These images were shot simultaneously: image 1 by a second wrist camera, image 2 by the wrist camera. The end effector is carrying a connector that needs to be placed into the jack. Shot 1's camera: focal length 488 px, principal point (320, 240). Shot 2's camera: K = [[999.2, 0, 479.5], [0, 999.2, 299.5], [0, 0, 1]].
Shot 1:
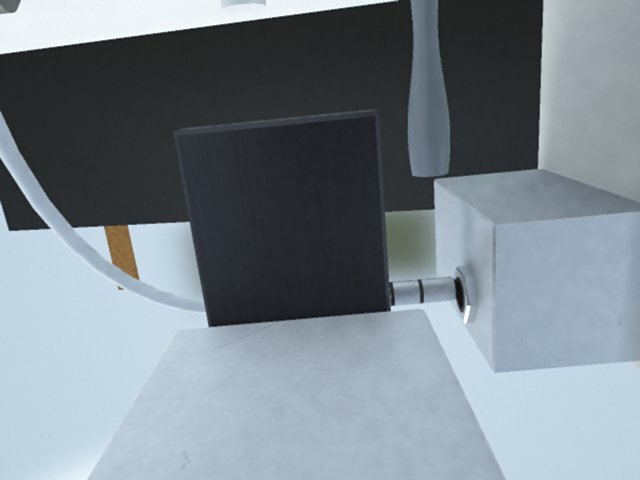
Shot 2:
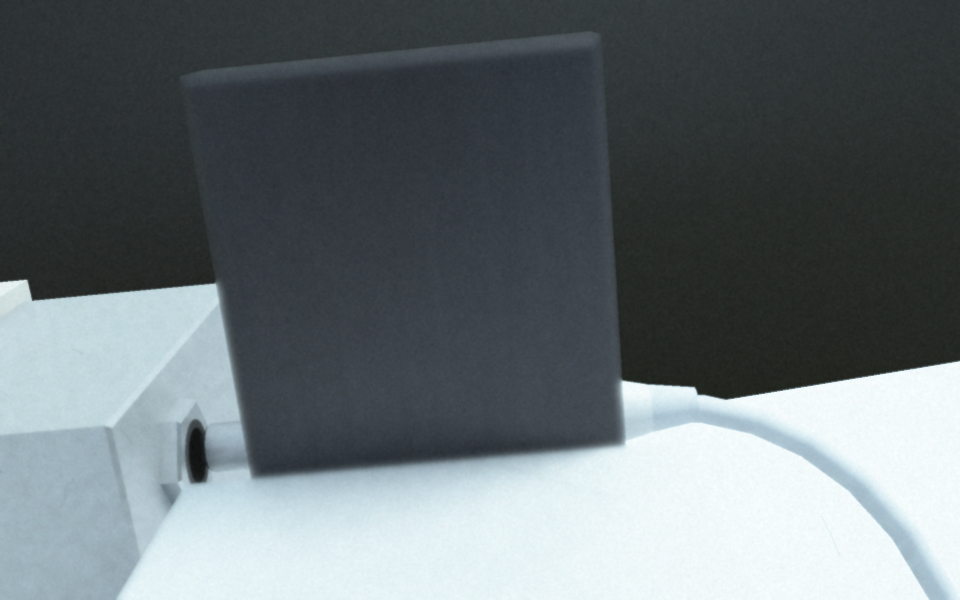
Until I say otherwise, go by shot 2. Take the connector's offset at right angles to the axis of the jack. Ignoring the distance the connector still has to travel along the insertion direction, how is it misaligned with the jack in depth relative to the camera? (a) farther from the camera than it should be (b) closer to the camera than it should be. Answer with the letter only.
a
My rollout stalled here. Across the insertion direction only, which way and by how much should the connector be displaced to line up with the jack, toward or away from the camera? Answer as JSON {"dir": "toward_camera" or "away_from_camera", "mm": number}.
{"dir": "toward_camera", "mm": 3.0}
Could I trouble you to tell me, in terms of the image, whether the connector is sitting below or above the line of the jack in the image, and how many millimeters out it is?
Above, 0.8 mm
